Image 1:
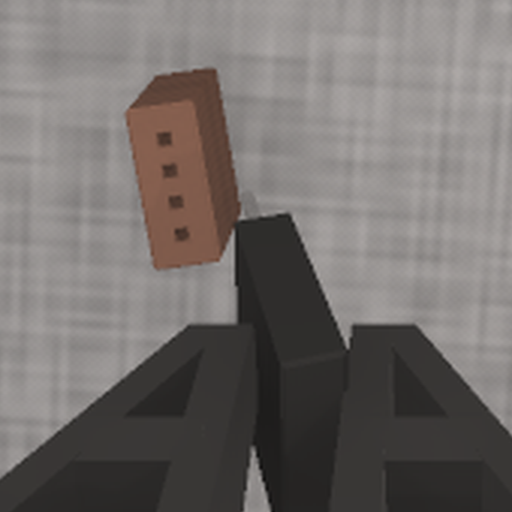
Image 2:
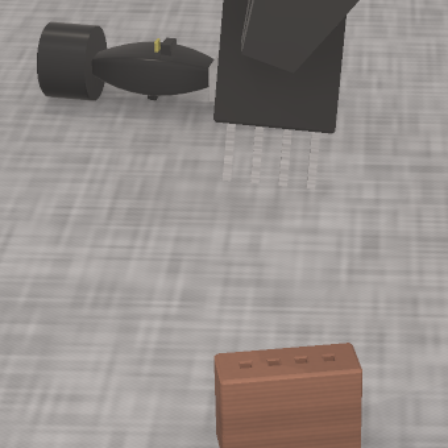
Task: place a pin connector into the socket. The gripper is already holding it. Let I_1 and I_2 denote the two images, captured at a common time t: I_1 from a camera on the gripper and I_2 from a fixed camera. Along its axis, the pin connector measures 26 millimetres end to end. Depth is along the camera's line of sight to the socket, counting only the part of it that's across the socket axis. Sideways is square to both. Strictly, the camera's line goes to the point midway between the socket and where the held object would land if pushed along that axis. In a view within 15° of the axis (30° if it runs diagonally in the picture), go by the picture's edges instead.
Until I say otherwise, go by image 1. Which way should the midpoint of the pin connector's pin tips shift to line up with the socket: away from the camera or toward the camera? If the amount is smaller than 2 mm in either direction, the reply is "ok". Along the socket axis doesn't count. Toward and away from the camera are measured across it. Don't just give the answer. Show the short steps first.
Image 1: leading end at [247, 252], socket at [172, 187]
Image 2: leading end at [268, 184], socket at [287, 361]
Let g be the gap along the axis, d the offset away from image 1's camera, and s the offset to the right in image 1
s ≈ 9.2 mm
In image 1 it looks 1.5 mm out along the axis: 0.45 g + 0.89 d - 0.07 s = 1.5
In image 2 it looks 22.0 mm out along the axis: 0.86 g - 0.22 d + 0.46 s = 22.0
Solving: g = 18.8 mm, d = -7.1 mm
Answer: away
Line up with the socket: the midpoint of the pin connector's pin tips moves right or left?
left
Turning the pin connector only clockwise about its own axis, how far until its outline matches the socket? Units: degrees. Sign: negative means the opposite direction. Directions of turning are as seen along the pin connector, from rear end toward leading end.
-8
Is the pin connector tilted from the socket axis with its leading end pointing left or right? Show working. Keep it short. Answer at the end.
Leading end at [247, 252]
20 mm back along its center line: [297, 400]
If it were straight, that would be at [196, 385]
The difference has a component of 98.9 px right
At about 14.1 px/mm, that's 98.9 / 14.1 = 7.0 mm
Its rear end leans asin(7.0 / 20) = 20° that way, so its leading end points left
Answer: left
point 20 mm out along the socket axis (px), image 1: [115, 281]
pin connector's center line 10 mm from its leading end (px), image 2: [276, 103]
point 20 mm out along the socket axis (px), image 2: [287, 216]
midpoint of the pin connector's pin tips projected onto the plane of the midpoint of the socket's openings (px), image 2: [270, 316]
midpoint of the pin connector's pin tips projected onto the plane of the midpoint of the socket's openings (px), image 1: [280, 167]
